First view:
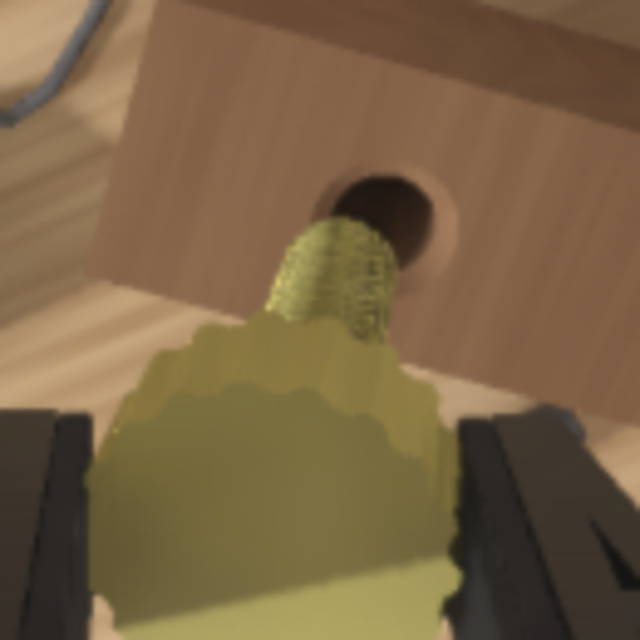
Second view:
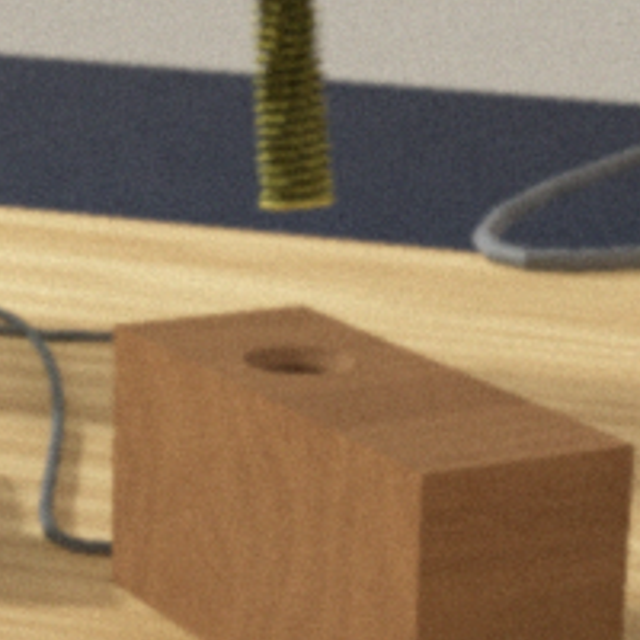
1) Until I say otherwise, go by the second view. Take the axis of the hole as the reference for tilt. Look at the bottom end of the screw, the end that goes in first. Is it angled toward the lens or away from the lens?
toward
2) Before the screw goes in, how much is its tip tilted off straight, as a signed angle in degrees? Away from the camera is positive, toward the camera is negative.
-5°
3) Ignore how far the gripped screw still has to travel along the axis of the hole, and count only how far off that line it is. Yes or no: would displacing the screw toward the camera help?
Yes
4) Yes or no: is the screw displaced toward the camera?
No
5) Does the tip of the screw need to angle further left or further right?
Further left
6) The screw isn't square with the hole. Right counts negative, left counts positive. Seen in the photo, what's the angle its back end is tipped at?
5°
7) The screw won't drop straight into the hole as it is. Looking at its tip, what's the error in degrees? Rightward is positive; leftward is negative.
+5°
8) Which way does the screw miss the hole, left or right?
left
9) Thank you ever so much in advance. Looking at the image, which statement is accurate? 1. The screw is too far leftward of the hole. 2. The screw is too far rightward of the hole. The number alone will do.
1
